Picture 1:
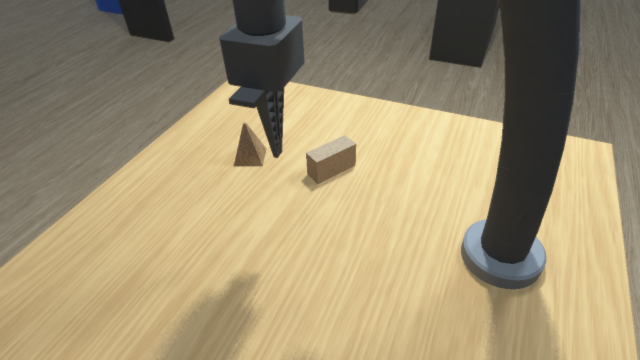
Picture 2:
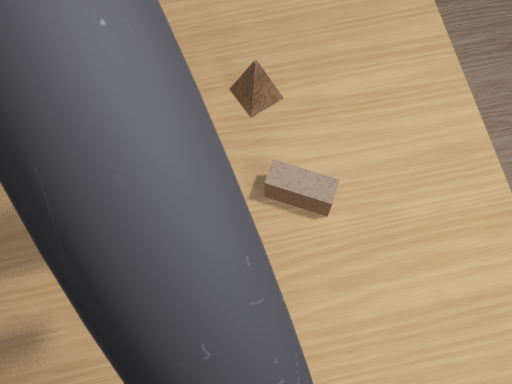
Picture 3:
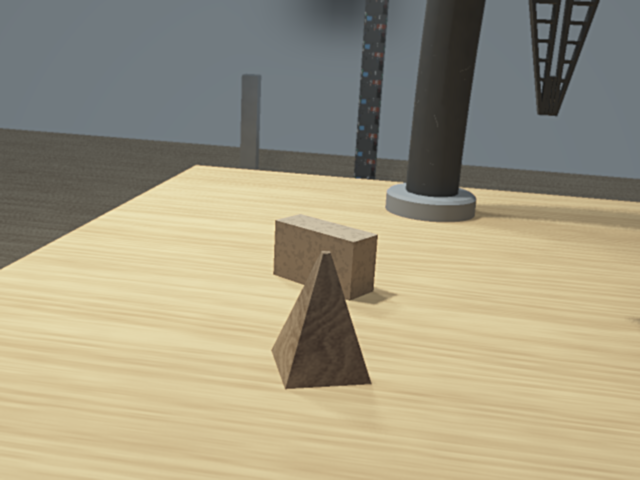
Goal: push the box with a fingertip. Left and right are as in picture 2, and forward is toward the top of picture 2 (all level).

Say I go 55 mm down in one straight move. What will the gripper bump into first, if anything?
Nothing
